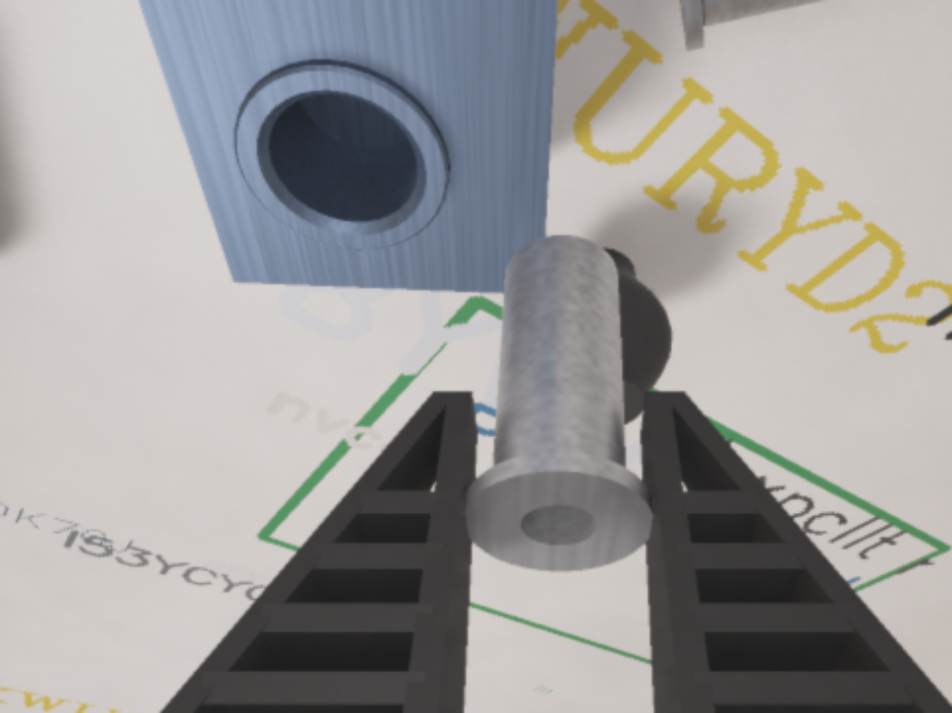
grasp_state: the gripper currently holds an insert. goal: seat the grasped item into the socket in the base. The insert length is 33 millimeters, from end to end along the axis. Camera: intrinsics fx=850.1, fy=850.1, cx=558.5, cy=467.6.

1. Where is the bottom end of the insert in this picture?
[561, 279]
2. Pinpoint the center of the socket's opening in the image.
[343, 168]
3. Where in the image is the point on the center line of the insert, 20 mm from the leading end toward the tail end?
[560, 414]
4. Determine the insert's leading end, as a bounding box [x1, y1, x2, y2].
[505, 234, 617, 320]
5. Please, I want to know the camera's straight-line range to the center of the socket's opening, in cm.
10.6 cm
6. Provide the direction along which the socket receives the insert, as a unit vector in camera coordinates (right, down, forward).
[0.00, -0.81, 0.58]
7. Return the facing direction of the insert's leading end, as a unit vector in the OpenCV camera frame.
[0.01, -0.81, 0.58]
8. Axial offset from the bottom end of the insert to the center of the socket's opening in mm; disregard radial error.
9.4 mm
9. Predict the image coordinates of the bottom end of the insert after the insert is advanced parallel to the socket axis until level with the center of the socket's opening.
[561, 227]
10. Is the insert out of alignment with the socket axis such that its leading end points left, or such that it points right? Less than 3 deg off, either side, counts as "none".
none
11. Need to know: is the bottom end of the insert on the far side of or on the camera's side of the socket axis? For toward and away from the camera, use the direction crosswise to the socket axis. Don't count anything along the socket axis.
Far side
